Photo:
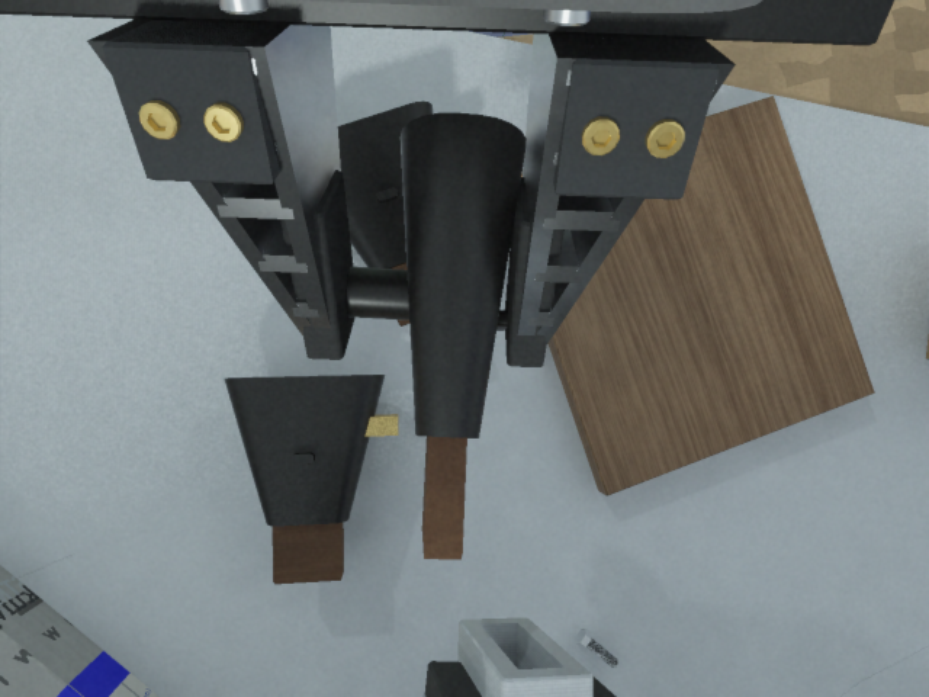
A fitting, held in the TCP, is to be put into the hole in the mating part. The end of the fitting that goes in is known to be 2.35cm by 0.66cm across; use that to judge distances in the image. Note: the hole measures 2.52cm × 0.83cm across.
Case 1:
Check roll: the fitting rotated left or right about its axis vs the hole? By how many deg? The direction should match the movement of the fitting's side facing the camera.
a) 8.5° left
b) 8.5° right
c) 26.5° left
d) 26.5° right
a
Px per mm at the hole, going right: 5.3
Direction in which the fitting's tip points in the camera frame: [-0.04, 0.99, -0.14]
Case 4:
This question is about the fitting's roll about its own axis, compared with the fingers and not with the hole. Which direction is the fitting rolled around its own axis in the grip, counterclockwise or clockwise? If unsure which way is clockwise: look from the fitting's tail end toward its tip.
Counterclockwise
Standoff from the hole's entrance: 18 mm
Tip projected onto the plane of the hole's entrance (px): [435, 647]
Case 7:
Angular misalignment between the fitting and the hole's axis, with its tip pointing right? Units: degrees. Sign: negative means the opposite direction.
-0.2
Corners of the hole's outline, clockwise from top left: [479, 623], [517, 622], [564, 667], [518, 669]
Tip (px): [439, 546]
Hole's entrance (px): [518, 643]
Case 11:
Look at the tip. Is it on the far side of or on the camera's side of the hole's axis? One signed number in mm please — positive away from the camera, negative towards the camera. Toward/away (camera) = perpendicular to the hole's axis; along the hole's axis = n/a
-5
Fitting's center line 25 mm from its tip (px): [445, 412]
